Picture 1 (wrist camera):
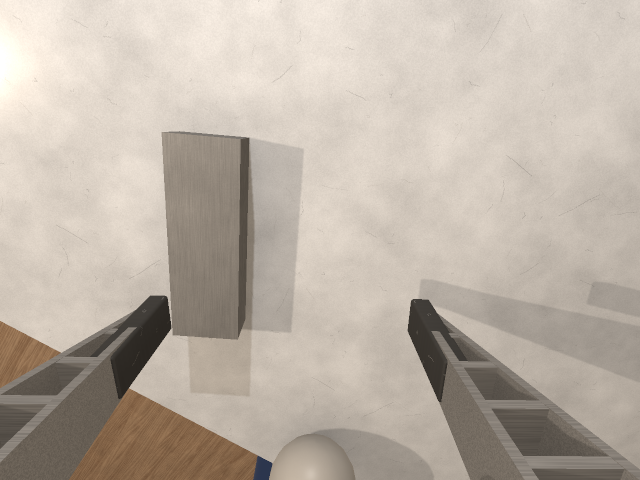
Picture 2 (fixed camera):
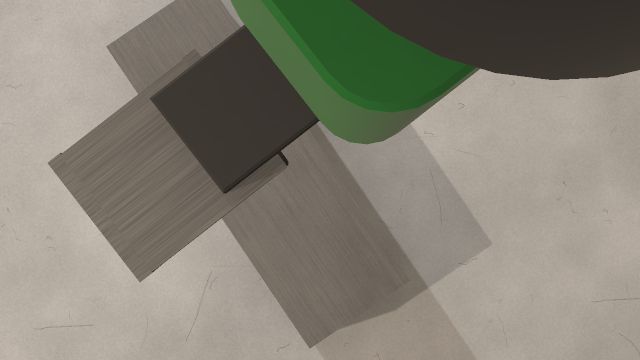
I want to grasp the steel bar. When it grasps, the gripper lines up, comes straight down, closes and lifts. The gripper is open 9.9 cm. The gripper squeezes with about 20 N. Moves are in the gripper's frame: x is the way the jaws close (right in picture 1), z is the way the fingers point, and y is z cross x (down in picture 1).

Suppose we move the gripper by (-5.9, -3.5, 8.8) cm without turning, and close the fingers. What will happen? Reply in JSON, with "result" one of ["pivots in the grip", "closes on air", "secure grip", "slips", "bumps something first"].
{"result": "pivots in the grip"}

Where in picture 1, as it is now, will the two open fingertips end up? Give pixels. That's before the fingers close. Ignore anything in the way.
(125, 188) and (285, 191)

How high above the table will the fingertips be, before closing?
1.2 cm

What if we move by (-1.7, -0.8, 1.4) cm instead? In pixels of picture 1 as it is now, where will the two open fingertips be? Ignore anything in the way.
(141, 278) and (363, 282)

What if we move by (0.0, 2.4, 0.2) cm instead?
(178, 358) and (402, 361)
